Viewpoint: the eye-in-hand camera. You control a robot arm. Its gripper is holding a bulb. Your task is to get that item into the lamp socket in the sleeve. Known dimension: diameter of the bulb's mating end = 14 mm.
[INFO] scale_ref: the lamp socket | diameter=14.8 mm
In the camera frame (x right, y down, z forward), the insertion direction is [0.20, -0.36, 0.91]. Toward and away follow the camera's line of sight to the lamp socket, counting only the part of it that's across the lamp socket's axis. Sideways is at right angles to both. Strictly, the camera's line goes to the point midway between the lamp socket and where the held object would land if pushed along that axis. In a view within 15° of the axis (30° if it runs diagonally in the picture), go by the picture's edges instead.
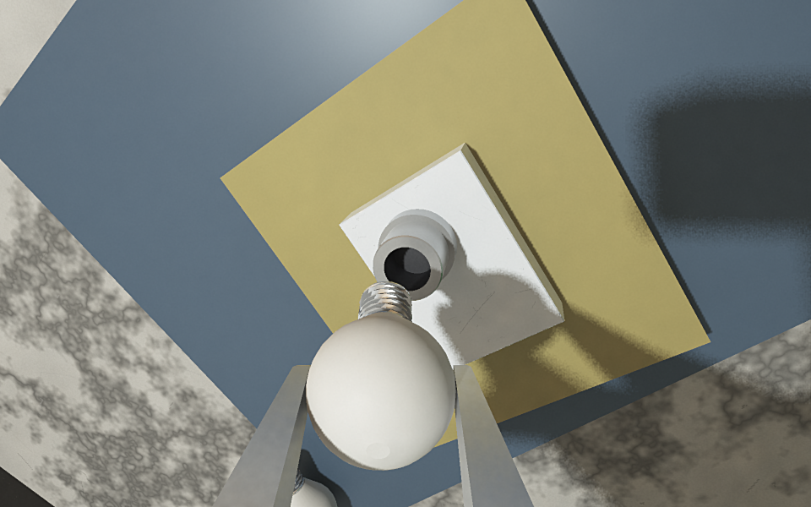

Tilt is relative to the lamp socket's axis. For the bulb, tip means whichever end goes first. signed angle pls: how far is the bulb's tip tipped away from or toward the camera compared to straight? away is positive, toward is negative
-3°
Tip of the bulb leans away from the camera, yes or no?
No
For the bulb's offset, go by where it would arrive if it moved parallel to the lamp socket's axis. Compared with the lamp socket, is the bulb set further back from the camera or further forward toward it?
Further forward
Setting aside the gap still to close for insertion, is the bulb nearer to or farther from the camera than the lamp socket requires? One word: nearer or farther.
nearer
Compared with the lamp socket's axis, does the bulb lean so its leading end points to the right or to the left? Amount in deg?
14° left
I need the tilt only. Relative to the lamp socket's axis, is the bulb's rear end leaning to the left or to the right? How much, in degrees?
14° right
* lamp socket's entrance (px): [407, 269]
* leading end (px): [386, 301]
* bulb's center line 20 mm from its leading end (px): [383, 351]
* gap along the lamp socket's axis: 25 mm
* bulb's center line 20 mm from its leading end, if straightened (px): [365, 340]
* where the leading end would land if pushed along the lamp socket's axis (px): [405, 264]
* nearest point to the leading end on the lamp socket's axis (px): [388, 306]
